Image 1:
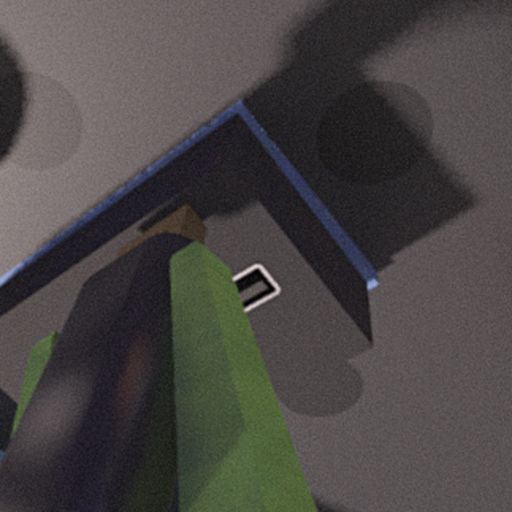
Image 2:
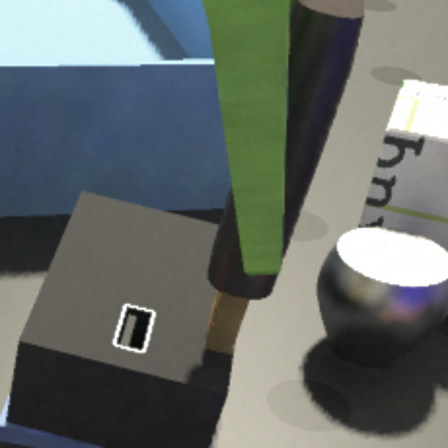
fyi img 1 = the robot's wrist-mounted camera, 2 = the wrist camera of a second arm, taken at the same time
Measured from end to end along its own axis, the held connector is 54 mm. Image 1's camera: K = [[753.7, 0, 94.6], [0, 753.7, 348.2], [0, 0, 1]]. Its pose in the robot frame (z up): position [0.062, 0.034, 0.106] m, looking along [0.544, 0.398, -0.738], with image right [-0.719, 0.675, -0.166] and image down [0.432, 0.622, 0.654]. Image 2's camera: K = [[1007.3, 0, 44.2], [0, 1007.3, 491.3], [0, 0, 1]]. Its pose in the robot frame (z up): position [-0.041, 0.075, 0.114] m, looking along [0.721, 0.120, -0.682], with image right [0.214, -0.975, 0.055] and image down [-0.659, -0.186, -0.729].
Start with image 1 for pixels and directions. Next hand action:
Move the held connector 11 mm right and 9 mm away from the camera. Then push it straight in.
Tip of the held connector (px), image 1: (162, 239)
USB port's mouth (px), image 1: (232, 299)
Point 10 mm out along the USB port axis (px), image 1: (225, 340)
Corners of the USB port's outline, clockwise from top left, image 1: (187, 307), (258, 266), (278, 290), (207, 329)
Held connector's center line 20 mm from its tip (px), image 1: (134, 323)
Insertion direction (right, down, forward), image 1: [0.23, -0.59, 0.77]
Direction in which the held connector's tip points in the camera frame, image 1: [0.23, -0.59, 0.77]
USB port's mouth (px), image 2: (134, 328)
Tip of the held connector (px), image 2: (220, 332)
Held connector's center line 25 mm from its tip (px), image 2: (265, 196)
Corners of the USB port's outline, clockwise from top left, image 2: (126, 305), (153, 312), (142, 351), (115, 344)
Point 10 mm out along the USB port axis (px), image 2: (147, 277)
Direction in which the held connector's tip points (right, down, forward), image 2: [-0.15, 0.71, 0.69]
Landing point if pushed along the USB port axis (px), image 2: (216, 346)
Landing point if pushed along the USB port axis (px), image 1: (165, 229)
